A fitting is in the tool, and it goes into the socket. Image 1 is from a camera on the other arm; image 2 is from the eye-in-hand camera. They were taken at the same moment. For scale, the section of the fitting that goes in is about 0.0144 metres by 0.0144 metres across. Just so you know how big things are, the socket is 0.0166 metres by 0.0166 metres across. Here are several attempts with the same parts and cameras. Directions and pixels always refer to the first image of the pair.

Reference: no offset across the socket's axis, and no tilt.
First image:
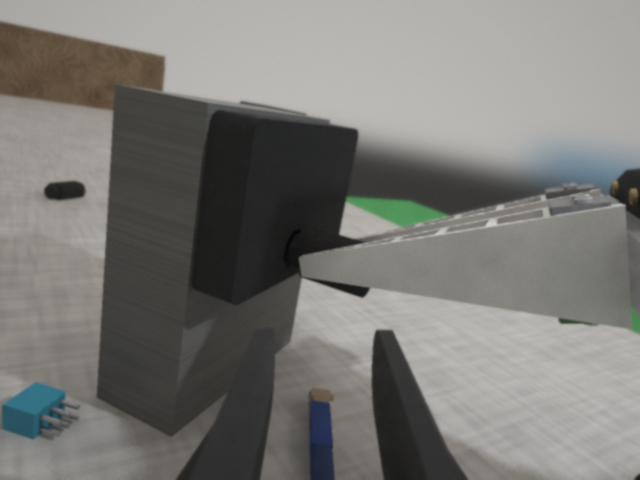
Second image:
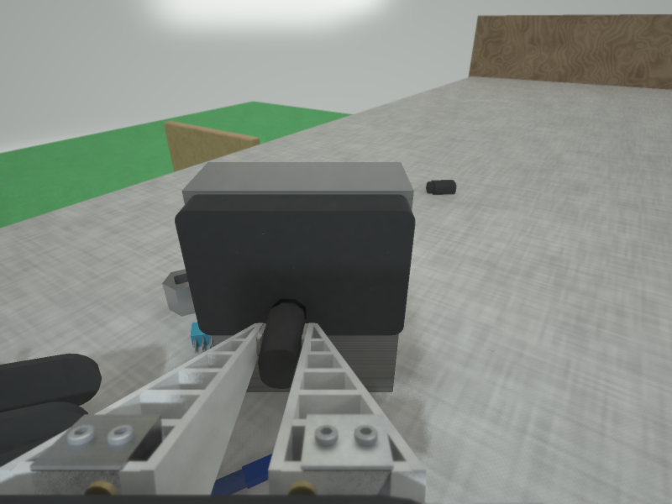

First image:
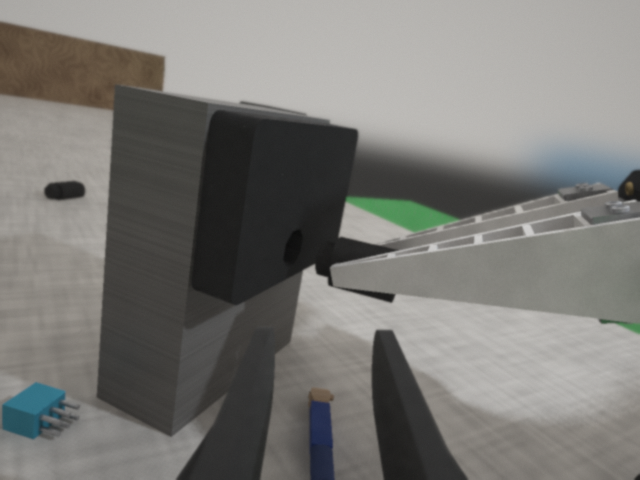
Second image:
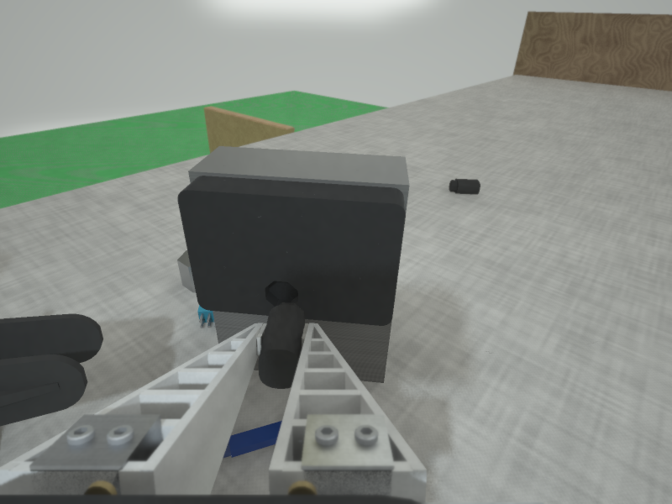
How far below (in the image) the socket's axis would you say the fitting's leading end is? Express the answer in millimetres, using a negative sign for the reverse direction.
+0.4

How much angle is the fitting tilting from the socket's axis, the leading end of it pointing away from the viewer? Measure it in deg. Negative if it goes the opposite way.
-5

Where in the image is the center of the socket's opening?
(293, 248)

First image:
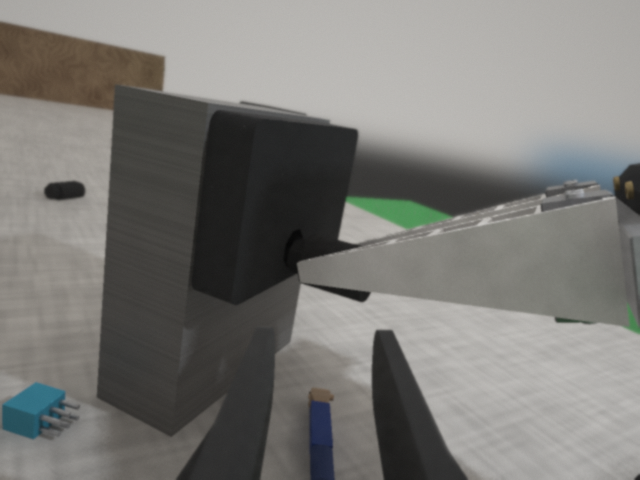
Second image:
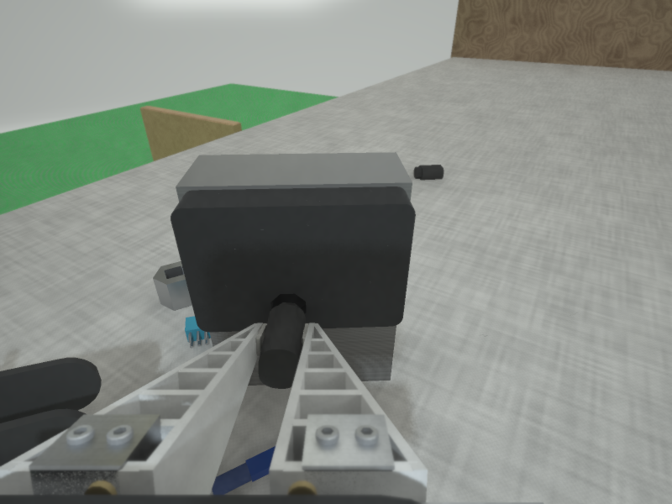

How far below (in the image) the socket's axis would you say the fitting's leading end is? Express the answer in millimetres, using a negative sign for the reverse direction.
+2.6

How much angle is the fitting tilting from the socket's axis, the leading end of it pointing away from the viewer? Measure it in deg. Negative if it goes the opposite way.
+3

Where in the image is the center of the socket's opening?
(293, 248)

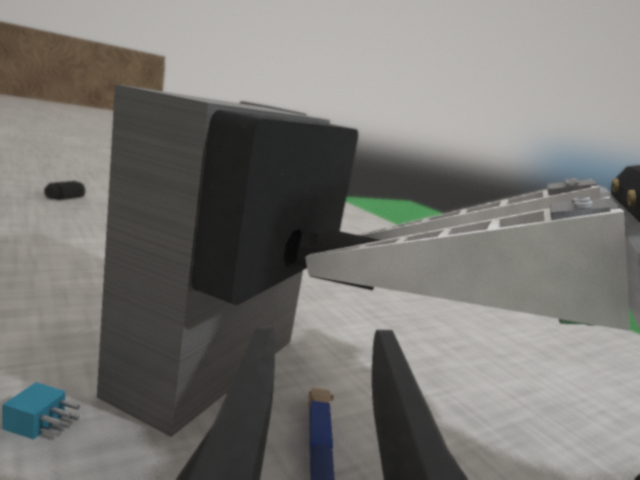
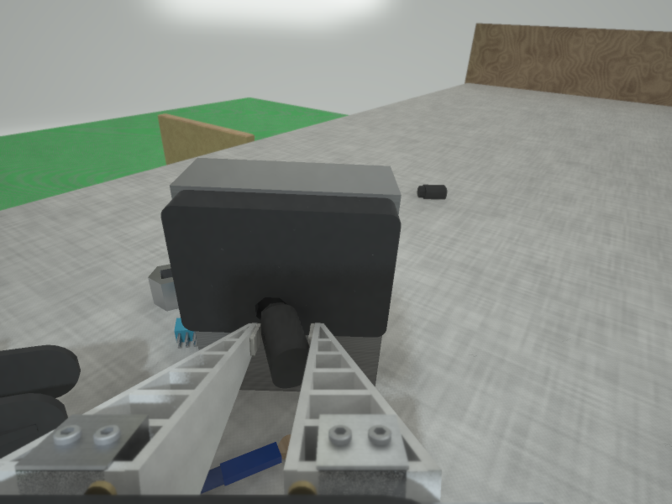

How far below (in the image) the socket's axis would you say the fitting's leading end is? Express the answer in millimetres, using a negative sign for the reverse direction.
-0.7

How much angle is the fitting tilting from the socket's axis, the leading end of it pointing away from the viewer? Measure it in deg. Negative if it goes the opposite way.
-18

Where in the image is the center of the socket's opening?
(293, 248)
